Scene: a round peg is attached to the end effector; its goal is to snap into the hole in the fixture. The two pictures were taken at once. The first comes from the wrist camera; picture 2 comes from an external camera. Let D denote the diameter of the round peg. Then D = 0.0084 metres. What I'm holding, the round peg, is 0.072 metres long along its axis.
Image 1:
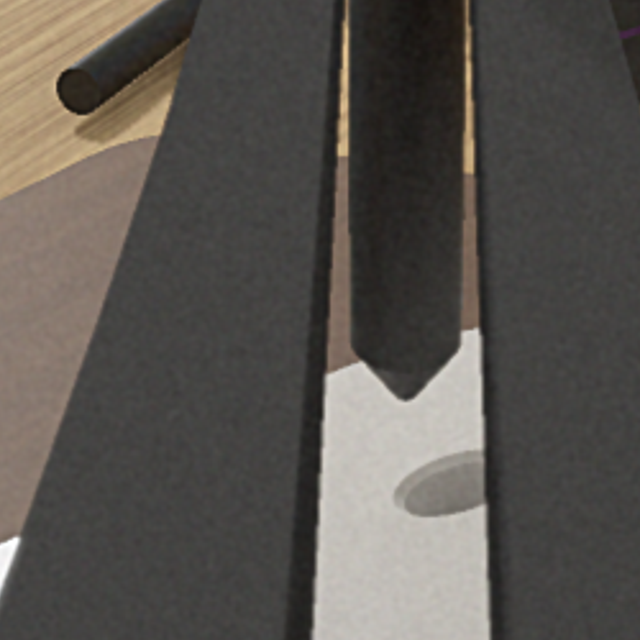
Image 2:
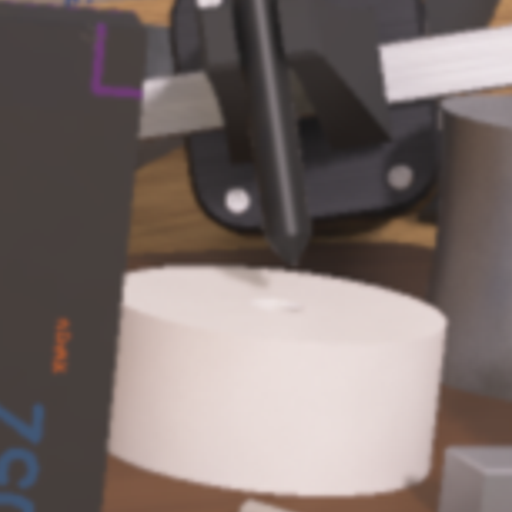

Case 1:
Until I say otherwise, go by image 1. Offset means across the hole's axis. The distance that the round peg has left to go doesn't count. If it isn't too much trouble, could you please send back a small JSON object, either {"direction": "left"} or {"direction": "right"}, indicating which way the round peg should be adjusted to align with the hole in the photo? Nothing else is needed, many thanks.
{"direction": "right"}
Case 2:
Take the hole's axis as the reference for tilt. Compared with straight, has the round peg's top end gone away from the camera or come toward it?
Toward
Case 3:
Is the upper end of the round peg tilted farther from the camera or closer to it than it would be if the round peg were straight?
closer
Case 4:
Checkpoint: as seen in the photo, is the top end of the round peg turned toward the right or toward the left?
right
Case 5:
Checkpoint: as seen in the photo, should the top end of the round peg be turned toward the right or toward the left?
left
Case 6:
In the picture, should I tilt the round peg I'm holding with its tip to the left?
No
